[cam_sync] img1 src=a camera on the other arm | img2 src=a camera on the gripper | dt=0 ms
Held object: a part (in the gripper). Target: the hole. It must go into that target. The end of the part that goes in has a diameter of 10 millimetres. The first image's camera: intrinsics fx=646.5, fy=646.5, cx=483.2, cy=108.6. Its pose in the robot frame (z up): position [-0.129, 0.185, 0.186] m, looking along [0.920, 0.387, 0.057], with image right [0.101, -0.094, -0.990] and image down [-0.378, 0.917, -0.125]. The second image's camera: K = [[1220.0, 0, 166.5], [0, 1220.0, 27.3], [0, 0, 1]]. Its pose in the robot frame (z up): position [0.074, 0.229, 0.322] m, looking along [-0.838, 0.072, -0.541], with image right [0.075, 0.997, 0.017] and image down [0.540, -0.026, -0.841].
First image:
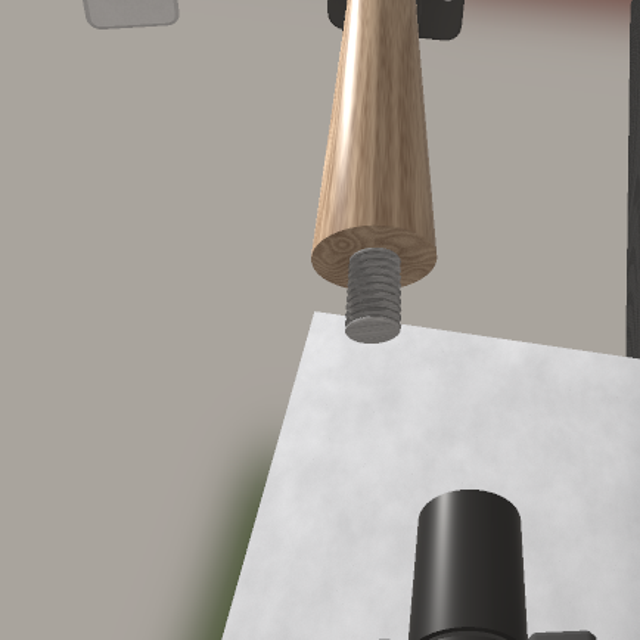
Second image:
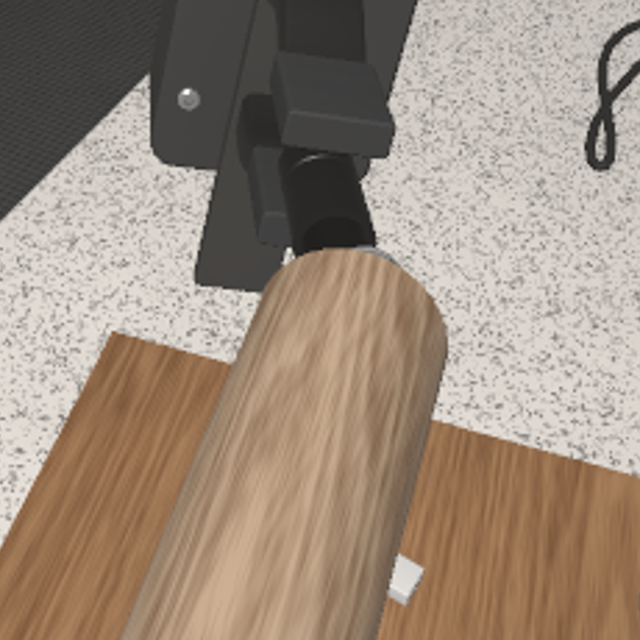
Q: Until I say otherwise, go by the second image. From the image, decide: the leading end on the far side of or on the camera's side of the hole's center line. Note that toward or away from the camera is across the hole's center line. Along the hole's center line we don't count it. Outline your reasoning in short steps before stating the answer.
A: The second image: leading end at (369, 277), hole at (334, 243)
The first image: leading end at (373, 332), hole at (469, 522)
Let g be the gap along the axis, d the offset away from the second image's camera, and s the offset to the right in the second image
s ≈ 3.7 mm
In the second image it looks 5.3 mm out along the axis: 0.61 g + 0.79 d - 0.01 s = 5.3
In the first image it looks 28.0 mm out along the axis: 0.85 g - 0.18 d - 0.49 s = 28.0
Solving: g = 31.4 mm, d = -17.5 mm
So: camera's side

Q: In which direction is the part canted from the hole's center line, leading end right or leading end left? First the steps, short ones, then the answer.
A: Leading end at (369, 277)
50 mm back along its center line: (284, 533)
If it were straight, that would be at (458, 601)
The difference has a component of 151.0 px left
At about 10.37 px/mm, that's 151.0 / 10.37 = 14.6 mm
Its tail end leans asin(14.6 / 50) = 17° that way, so its leading end points right
So: right

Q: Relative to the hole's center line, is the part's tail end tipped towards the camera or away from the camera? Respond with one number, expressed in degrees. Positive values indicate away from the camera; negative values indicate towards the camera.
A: -12

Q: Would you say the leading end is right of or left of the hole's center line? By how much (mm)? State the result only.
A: right, 3.7 mm
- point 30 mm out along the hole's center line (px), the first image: (471, 349)
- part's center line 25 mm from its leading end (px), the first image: (376, 213)
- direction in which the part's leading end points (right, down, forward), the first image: [0.09, 0.72, -0.69]
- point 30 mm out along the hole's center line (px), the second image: (365, 372)
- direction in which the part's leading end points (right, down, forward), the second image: [0.31, -0.31, 0.90]
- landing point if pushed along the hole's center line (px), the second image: (334, 152)
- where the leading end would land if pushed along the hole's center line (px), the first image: (338, 509)

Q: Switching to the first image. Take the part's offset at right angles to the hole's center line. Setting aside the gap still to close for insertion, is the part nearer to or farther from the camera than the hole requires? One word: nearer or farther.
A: nearer
